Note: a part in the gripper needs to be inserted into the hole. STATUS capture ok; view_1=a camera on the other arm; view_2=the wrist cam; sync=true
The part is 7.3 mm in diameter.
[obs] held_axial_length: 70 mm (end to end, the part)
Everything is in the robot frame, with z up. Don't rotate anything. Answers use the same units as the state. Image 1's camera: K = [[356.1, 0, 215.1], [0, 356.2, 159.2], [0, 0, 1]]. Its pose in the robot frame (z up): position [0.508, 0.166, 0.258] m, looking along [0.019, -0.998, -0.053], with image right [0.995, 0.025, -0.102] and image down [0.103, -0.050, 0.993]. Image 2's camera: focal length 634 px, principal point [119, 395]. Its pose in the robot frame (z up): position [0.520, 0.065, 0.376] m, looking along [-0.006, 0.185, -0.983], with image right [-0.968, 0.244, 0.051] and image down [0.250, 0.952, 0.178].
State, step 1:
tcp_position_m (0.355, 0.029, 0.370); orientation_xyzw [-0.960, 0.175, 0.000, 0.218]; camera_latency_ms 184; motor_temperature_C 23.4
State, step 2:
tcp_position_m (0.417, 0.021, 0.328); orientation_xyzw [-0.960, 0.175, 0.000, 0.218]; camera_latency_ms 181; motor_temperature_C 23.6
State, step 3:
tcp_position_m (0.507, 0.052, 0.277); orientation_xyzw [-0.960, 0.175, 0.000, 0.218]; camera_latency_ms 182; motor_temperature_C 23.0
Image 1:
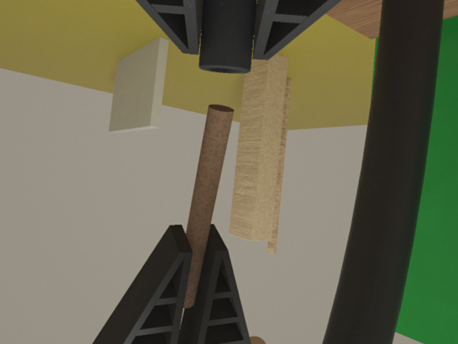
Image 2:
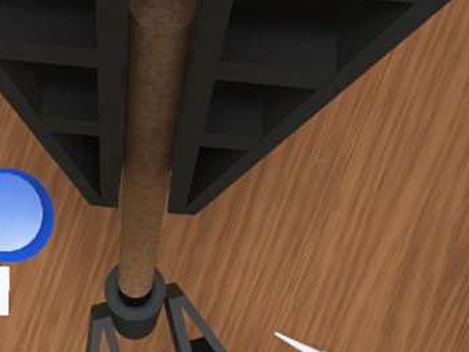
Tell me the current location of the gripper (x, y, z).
(0.507, 0.052, 0.277)
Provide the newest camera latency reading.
182 ms
